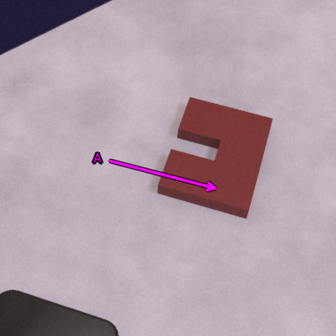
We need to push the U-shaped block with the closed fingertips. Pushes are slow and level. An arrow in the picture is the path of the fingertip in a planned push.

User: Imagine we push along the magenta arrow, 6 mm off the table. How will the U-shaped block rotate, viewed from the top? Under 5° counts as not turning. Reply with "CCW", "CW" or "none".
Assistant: CCW
